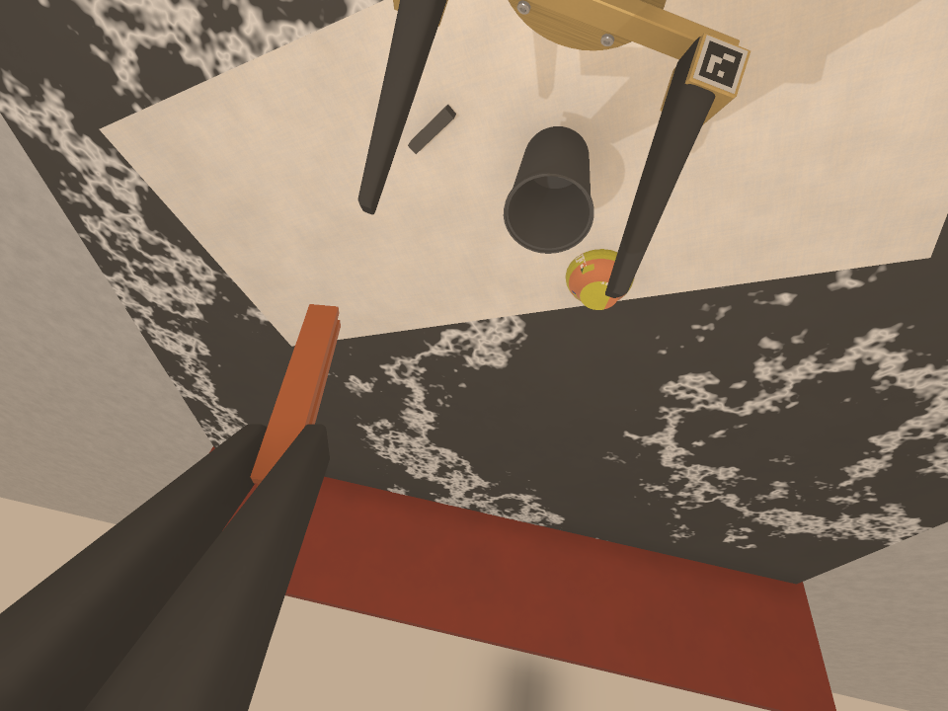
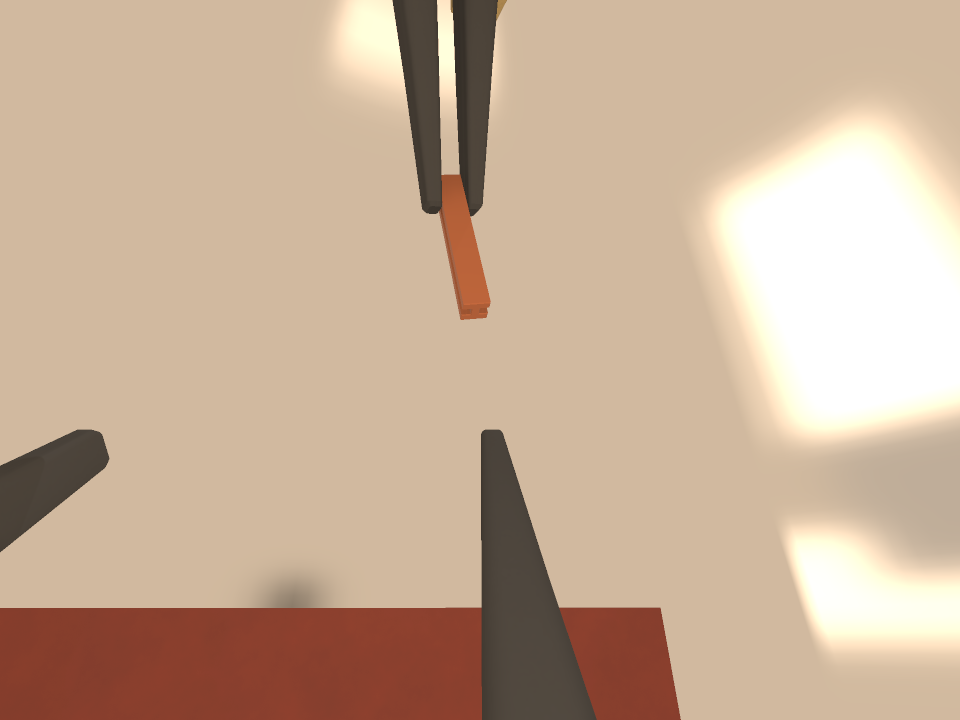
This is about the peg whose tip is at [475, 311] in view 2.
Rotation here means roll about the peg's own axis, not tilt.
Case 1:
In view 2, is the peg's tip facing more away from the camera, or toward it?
Toward
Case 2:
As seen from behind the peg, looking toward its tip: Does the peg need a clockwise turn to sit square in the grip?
No
